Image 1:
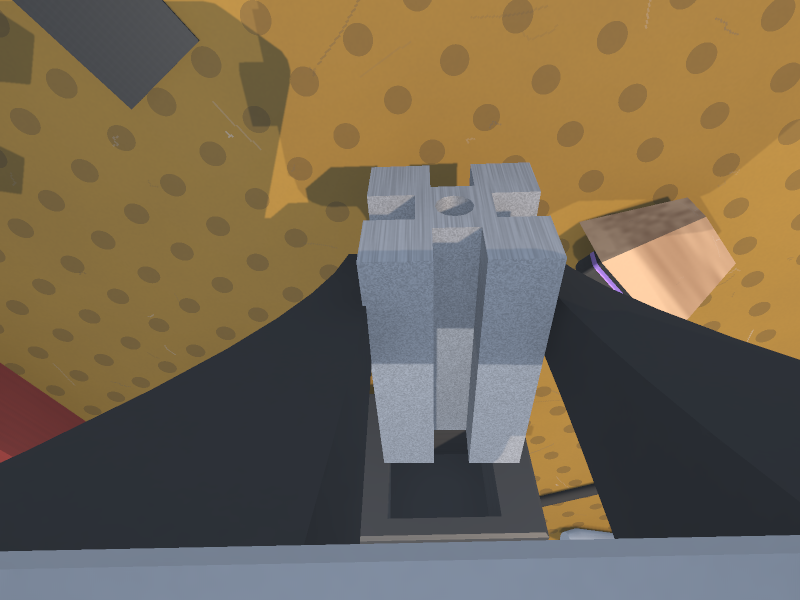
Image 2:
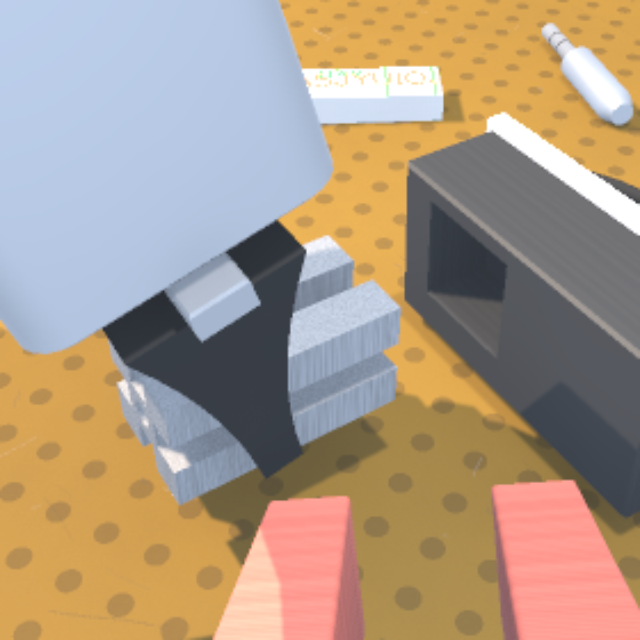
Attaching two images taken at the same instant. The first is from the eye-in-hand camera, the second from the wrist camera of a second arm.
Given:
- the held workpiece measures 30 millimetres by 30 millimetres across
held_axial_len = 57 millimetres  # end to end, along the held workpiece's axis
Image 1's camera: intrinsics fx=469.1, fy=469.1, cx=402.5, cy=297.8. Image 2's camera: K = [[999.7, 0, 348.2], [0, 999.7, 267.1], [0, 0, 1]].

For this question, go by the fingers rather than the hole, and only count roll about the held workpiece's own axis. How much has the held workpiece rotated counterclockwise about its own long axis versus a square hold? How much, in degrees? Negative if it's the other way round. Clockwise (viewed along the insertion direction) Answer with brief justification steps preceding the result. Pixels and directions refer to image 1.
Across its leading end, its midline runs from (387, 407) to (509, 406)
Square in the fingers, that would run from (387, 408) to (509, 404)
So it's rolled about 2° clockwise
So: -2

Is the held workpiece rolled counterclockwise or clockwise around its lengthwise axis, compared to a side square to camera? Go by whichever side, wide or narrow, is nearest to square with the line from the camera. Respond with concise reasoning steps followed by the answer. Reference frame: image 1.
Across its leading end, its midline runs from (387, 407) to (509, 406)
Square to the camera, that would run from (387, 403) to (509, 410)
So it's rolled about 4° counterclockwise
So: Counterclockwise

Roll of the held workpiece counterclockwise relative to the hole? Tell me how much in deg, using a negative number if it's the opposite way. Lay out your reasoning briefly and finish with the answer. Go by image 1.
Across its leading end, its midline runs from (387, 407) to (509, 406)
Matched to the hole, that would run from (387, 408) to (509, 404)
So it's rolled about 2° clockwise
So: -2

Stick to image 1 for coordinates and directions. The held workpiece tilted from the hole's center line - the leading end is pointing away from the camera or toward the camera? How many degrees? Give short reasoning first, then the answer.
If it were straight, the held workpiece would be seen about 36° from end-on
It's seen about 35° from end-on
Its rear end leans 36 - 35 = 1° toward the camera, so its leading end points away from the camera
So: Away, 1°

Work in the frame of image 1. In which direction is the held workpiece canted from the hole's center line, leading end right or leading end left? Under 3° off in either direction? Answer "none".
none

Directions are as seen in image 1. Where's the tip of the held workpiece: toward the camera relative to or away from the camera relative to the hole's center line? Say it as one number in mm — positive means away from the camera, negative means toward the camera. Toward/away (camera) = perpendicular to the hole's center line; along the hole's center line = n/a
-1.1

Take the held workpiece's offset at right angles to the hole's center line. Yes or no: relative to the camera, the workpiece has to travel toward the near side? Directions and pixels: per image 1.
No
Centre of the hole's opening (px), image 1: (440, 464)
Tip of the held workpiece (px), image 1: (448, 406)
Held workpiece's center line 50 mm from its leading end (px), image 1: (453, 238)
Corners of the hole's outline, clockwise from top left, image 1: (388, 421), (485, 419), (501, 516), (387, 518)
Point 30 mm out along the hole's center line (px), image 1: (444, 401)
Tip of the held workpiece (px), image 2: (361, 317)
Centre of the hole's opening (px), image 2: (463, 279)
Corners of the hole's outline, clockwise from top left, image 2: (431, 200), (507, 265), (497, 359), (427, 292)
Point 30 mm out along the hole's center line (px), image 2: (362, 323)
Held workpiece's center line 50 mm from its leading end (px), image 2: (170, 402)
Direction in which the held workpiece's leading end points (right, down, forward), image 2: [0.84, -0.35, 0.42]
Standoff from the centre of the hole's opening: 29.6 mm
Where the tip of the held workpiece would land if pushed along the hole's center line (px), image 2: (462, 274)
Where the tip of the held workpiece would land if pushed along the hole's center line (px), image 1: (443, 468)
